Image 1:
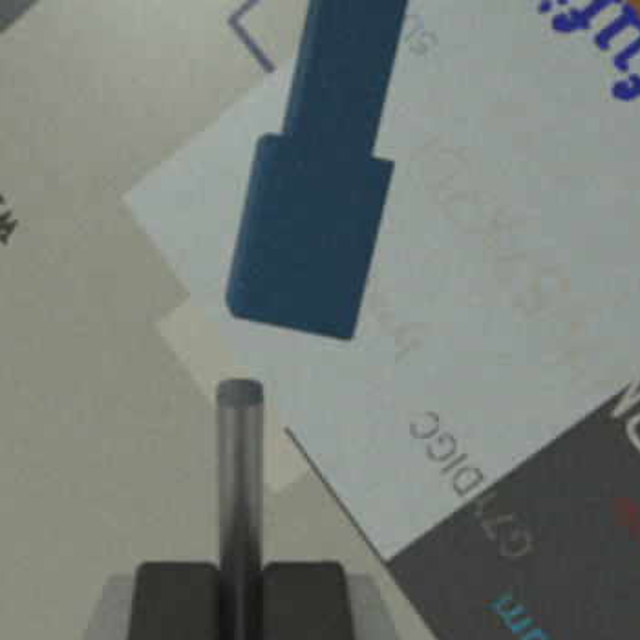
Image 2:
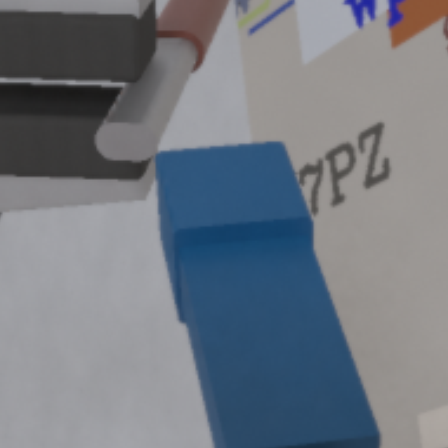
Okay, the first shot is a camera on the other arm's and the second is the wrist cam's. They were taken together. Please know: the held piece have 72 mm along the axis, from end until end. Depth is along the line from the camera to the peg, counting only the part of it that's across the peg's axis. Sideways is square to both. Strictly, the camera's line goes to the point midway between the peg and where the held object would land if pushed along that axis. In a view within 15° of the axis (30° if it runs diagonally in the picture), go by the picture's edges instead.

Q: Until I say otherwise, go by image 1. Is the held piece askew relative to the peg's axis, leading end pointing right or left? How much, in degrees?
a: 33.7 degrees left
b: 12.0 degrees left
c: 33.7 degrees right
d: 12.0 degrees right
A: b
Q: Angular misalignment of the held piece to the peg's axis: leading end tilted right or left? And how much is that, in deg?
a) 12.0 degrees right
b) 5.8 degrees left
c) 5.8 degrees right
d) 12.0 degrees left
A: d
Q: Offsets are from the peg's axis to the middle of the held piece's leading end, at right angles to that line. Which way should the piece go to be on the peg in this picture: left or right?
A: left
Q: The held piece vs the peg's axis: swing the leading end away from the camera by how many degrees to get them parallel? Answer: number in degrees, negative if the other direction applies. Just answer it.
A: +14.0
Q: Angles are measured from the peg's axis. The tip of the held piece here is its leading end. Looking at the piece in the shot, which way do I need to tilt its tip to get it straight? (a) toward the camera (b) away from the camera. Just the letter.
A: b
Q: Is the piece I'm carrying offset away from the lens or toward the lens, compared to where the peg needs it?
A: It's offset away from the lens.
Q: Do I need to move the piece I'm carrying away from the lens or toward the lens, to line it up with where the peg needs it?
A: I need to move it toward the lens.
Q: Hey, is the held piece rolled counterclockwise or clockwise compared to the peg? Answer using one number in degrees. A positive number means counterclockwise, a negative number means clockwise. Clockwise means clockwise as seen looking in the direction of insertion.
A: +1.8
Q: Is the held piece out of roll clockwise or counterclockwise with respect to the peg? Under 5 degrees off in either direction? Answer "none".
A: none
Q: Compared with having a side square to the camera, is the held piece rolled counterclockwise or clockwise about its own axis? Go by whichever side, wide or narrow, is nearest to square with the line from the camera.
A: counterclockwise
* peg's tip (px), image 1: [239, 392]
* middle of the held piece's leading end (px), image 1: [284, 321]
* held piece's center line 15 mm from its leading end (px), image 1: [327, 130]
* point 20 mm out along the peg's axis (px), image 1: [238, 114]
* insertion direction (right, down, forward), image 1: [0.01, 0.87, 0.49]
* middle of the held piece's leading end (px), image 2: [221, 191]
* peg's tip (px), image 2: [126, 142]
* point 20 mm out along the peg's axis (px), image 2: [90, 211]
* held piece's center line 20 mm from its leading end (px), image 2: [257, 314]
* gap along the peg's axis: 2 mm
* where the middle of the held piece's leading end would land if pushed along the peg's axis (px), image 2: [223, 183]
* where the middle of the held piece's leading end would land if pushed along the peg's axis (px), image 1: [284, 349]
